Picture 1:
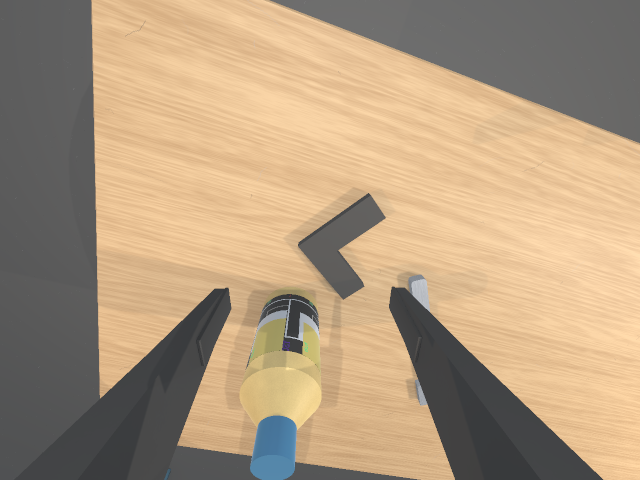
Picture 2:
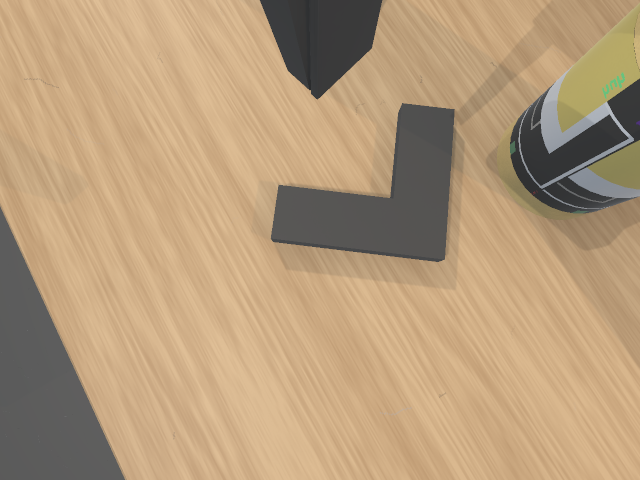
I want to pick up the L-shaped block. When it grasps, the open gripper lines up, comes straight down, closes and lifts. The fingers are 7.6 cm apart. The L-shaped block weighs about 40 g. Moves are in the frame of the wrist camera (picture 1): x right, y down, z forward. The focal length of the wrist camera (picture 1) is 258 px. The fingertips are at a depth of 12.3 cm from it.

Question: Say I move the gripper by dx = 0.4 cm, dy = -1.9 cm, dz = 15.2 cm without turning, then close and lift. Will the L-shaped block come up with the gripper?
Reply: Yes

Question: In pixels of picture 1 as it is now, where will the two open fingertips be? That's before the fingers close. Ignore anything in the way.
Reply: (283, 248) and (354, 248)

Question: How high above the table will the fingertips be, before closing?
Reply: 0.5 cm

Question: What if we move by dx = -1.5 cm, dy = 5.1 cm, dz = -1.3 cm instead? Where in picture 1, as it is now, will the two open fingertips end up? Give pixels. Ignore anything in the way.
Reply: (184, 427) and (364, 423)

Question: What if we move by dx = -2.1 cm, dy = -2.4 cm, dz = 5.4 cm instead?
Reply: (226, 244) and (337, 244)

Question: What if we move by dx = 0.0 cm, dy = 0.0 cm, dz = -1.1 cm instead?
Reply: (221, 303) and (396, 302)

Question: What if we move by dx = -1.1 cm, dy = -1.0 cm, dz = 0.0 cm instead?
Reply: (206, 275) and (366, 275)
